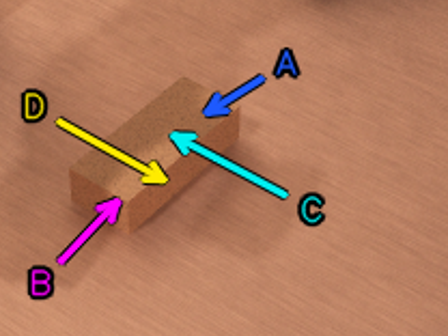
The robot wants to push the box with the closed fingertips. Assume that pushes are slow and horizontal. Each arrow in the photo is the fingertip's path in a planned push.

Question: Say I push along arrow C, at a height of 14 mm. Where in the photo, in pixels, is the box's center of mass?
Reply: (157, 152)

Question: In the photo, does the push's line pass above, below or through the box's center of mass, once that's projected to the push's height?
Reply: Above it

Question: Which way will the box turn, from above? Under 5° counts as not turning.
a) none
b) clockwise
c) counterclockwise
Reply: c
